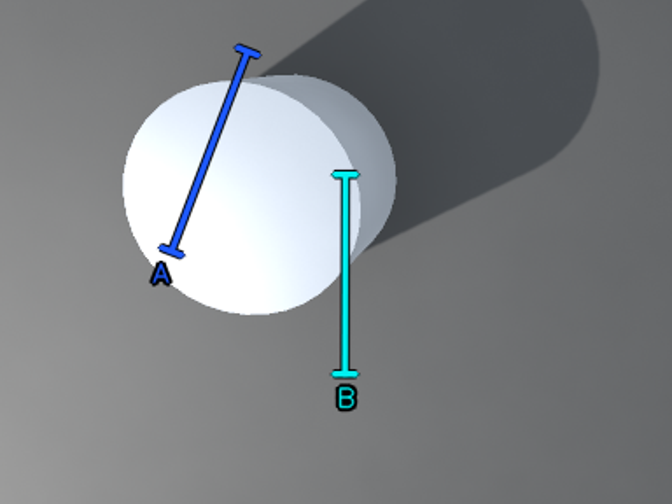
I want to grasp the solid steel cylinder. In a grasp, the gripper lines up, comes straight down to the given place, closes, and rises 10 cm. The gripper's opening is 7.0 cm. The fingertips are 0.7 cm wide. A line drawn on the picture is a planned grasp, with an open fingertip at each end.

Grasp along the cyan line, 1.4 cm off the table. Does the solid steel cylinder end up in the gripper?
No.
